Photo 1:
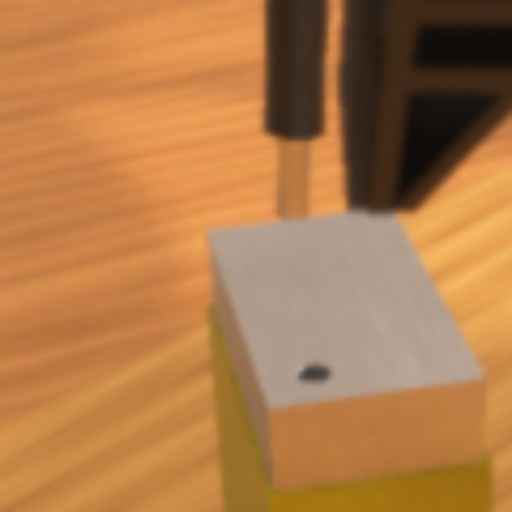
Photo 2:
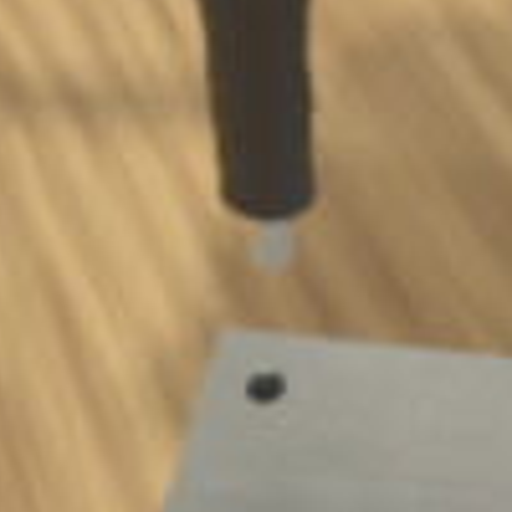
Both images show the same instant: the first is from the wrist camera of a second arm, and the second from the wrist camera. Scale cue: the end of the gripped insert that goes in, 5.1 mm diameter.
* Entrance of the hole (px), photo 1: (314, 373)
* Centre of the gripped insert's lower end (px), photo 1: (292, 215)
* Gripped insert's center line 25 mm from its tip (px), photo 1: (296, 47)
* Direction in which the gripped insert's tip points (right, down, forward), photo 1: [-0.02, 0.87, 0.49]
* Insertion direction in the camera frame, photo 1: [0.05, 0.80, 0.59]
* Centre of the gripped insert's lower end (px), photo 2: (271, 253)
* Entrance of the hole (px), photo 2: (265, 386)
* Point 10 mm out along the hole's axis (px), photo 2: (255, 340)
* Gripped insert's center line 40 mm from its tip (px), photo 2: (255, 27)
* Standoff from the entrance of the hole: 26 mm
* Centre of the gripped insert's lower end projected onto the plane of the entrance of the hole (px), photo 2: (295, 379)
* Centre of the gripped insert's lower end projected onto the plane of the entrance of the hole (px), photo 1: (300, 362)

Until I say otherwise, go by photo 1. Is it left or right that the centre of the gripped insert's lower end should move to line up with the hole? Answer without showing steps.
Right

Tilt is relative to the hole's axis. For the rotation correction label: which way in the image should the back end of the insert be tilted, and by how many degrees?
Left, 4°

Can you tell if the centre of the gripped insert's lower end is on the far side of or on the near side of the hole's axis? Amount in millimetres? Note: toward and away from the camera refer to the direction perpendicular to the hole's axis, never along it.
Far side, 3 mm

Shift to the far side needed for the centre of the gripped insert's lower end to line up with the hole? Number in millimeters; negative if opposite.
-3

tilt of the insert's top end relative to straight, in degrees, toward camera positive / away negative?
-7°

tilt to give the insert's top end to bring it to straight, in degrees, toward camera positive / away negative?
+7°
